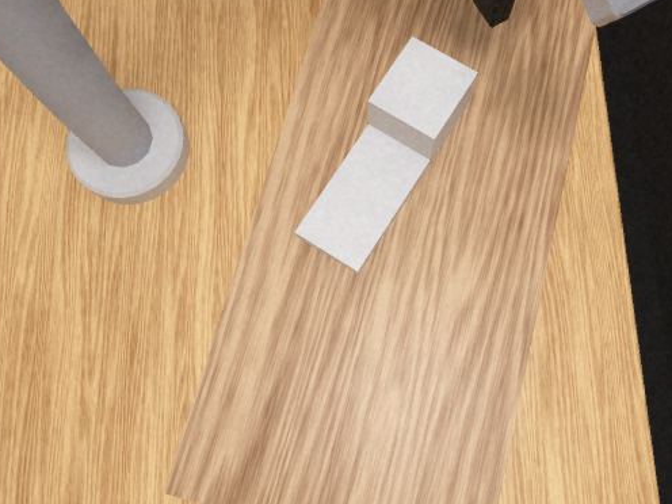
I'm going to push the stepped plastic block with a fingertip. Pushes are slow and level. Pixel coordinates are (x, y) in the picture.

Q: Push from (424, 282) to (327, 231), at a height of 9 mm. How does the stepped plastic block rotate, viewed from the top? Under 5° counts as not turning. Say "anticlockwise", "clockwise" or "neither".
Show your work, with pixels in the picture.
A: In the picture, it goes mostly left.
The center of mass is at (404, 130). Projected to the push's height, it's at (403, 136).
The push's line passes below the center of mass.
Pushing left, below the center of mass, turns it clockwise.
Answer: clockwise
